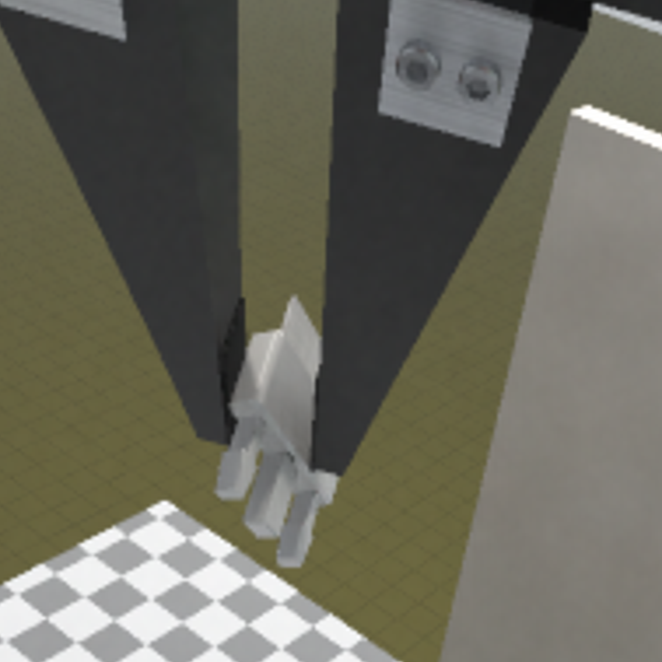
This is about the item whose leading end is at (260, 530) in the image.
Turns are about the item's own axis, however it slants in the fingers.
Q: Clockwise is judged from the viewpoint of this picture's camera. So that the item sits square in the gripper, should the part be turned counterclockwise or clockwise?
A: Clockwise
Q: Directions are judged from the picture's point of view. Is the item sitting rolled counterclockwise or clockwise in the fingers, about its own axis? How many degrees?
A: 30° counterclockwise
